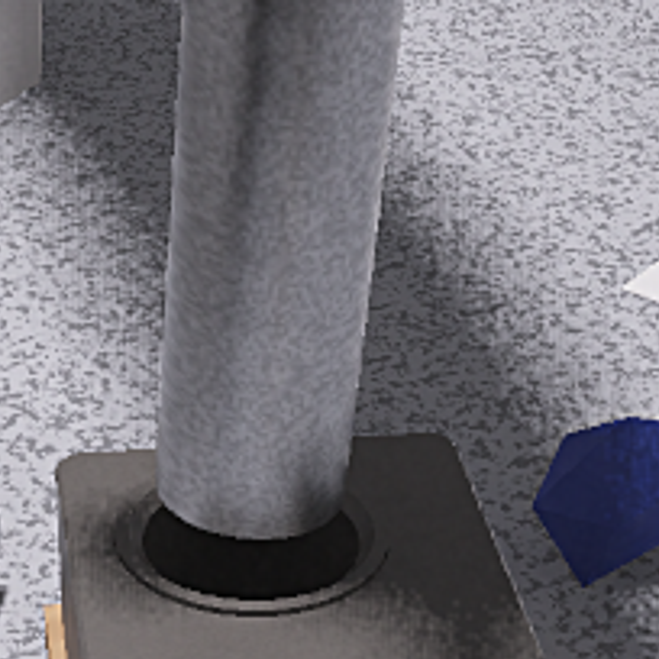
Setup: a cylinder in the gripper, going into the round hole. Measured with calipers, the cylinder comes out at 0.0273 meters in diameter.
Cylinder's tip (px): [250, 486]
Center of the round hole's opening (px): [251, 528]
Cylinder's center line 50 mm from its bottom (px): [280, 155]
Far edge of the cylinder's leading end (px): [251, 437]
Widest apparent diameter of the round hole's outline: 218 px
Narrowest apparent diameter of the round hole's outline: 122 px
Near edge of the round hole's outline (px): [250, 592]
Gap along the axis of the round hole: 8.5 mm
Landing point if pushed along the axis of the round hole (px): [249, 535]
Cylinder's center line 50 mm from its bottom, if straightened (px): [257, 156]
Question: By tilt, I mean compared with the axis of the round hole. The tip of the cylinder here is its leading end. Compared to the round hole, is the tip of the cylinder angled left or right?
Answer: Left.
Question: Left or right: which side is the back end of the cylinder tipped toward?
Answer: Right
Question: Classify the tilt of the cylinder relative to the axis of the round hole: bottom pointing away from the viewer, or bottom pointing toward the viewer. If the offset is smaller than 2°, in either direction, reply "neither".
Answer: neither
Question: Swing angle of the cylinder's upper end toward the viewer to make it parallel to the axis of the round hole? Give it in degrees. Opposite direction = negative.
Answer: 1
